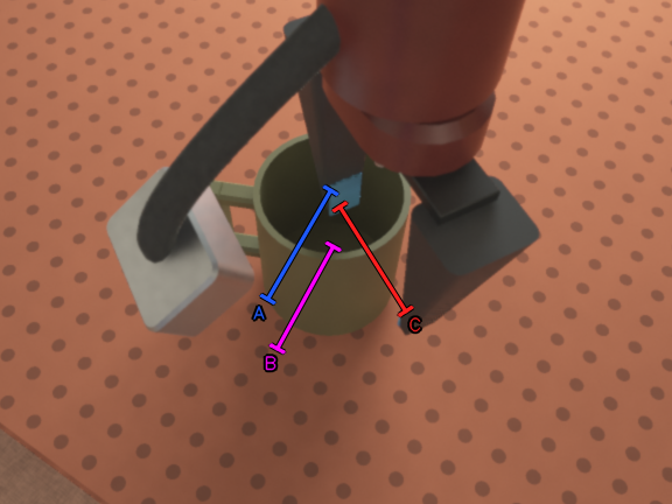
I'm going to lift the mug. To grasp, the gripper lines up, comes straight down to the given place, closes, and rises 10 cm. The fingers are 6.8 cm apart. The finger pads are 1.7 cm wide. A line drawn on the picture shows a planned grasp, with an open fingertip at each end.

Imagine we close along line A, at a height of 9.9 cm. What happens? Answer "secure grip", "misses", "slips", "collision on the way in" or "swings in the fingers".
misses
